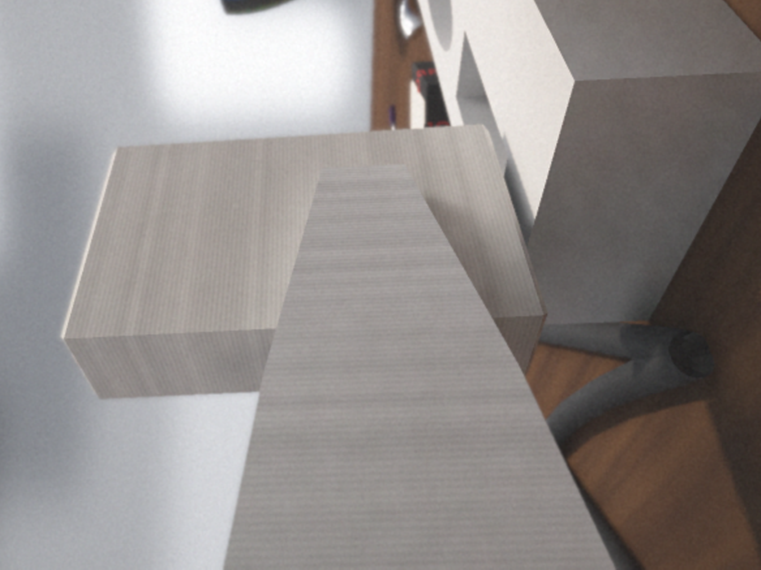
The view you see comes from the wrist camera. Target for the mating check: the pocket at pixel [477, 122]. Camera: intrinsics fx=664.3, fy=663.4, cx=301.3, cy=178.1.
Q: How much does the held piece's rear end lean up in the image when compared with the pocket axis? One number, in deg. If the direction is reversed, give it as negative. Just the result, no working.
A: -1

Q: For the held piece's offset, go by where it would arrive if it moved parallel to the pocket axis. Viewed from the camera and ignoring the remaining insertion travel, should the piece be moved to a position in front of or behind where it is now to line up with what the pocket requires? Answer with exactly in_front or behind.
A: behind
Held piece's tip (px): (507, 242)
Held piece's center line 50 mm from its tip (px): (185, 259)
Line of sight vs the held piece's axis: 76 degrees
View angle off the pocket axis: 77 degrees
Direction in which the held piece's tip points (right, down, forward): [1.00, -0.06, -0.04]
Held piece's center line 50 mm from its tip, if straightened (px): (184, 255)
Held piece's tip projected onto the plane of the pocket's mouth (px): (520, 241)
